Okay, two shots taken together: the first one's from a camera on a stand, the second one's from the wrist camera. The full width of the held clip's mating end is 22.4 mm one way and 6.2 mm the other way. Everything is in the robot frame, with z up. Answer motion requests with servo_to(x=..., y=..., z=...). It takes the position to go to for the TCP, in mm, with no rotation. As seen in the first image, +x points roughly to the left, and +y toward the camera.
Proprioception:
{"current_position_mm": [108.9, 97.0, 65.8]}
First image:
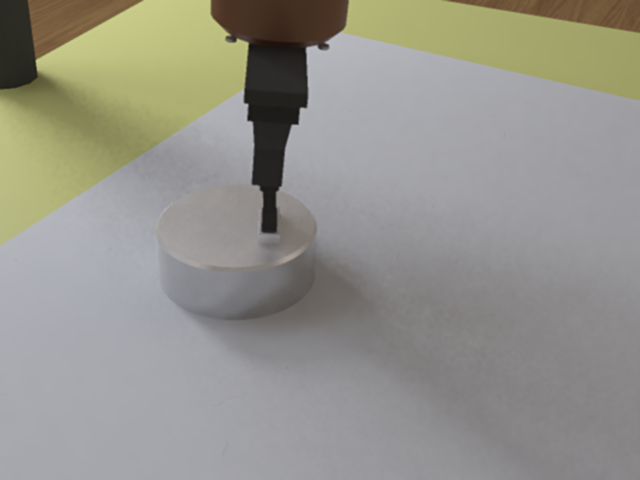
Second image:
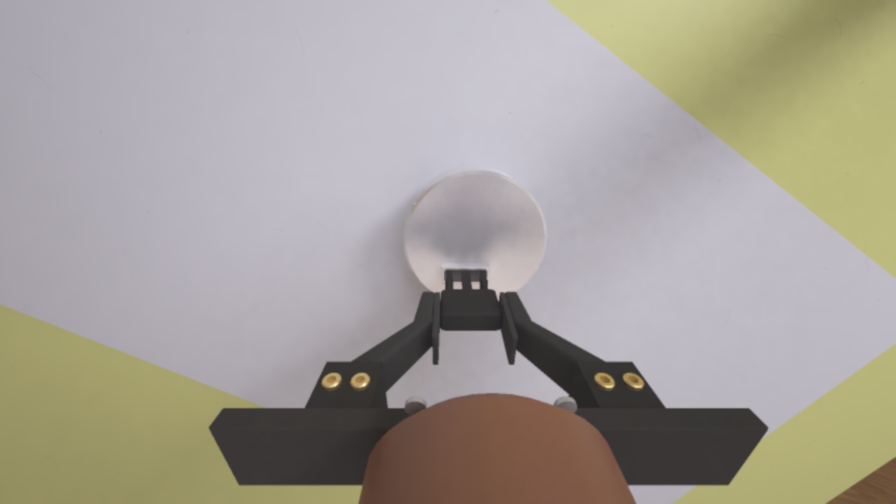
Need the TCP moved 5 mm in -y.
servo_to(x=108.9, y=92.0, z=65.8)
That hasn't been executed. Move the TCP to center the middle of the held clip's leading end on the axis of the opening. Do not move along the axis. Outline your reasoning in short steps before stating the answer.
Now at [108.9, 97.0, 65.8]
Move by [0.2, -0.1, 0.0]
x: 108.9 + 0.2 = 109.1
y: 97.0 - 0.1 = 96.9
z: 65.8 + 0.0 = 65.8
So: servo_to(x=109.1, y=96.9, z=65.8)
